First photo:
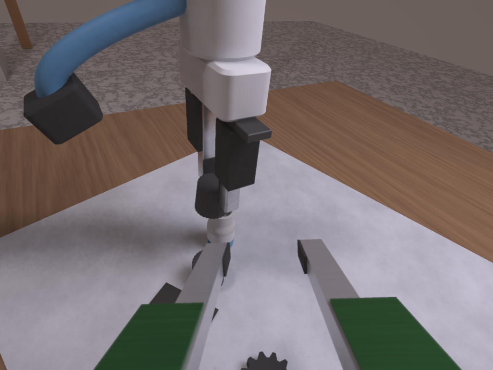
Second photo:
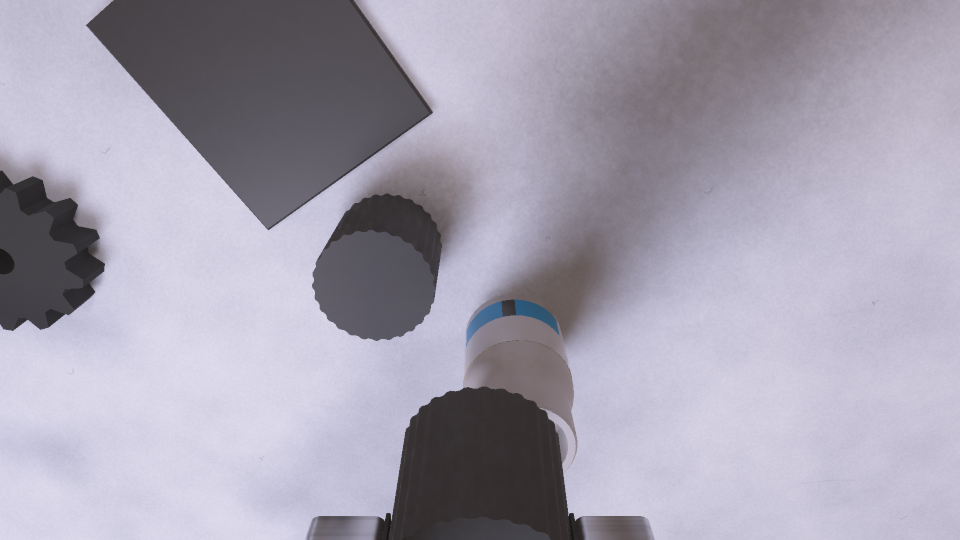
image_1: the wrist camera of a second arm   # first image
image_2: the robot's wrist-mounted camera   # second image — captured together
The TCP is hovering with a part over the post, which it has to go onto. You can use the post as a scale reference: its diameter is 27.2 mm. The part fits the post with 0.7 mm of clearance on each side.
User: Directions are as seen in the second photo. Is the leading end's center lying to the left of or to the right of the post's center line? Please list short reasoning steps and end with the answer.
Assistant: Leading end at (481, 445), post at (523, 448)
Gap along the axis ≈ 19.3 mm
Pushed straight on, it lands at (481, 390)
Its miss has a component of 39.0 px to the left
Scale that way ≈ 4.1 px/mm
Offset = 39.0 / 4.1 = 9.5 mm
=> Left
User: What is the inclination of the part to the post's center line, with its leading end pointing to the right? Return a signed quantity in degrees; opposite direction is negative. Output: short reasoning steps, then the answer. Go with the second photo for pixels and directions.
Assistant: Leading end at (481, 445)
20 mm back along its center line: (480, 528)
If it were straight, that would be at (481, 519)
The difference has a component of 2.2 px to the left
At about 5.5 px/mm, that's 2.2 / 5.5 = 0.4 mm
Its tail end leans asin(0.4 / 20) = 1° that way, so its leading end points to the right
=> 1
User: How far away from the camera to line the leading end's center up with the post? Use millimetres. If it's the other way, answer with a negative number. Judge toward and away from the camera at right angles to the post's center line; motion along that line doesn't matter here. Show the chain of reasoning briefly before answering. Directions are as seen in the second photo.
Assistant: The second photo: leading end at (481, 445), post at (523, 448)
The first photo: leading end at (211, 207), post at (221, 209)
Let g be the gap along the axis, d the offset away from the second photo's camera, and s the offset to the right in the second photo
s ≈ -9.5 mm
In the second photo it looks -1.4 mm out along the axis: 0.65 g + 0.76 d + 0.03 s = -1.4
In the first photo it looks -10.4 mm across the axis (right is positive): 0.85 d - 0.52 s = -10.4
Solving: g = 19.4 mm, d = -18.0 mm
=> 18.0
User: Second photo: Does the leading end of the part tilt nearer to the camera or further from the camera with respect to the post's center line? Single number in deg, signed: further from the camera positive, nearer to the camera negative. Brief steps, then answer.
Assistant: If it were straight, the part would be seen about 40° from end-on
It's seen about 47° from end-on
Its tail end leans 47 - 40 = 7° further from the camera, so its leading end points nearer to the camera
=> -7
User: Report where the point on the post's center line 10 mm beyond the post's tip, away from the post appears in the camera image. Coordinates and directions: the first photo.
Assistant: (222, 202)
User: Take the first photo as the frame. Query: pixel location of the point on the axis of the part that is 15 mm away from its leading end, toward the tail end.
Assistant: (213, 195)
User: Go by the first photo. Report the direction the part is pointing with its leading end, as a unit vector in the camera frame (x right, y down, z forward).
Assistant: [-0.20, 0.79, 0.58]
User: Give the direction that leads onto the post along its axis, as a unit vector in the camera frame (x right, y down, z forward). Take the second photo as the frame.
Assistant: [0.00, -0.42, 0.91]
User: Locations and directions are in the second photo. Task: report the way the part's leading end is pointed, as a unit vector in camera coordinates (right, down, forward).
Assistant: [0.01, -0.52, 0.86]
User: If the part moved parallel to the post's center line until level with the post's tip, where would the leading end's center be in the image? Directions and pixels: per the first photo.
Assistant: (211, 221)
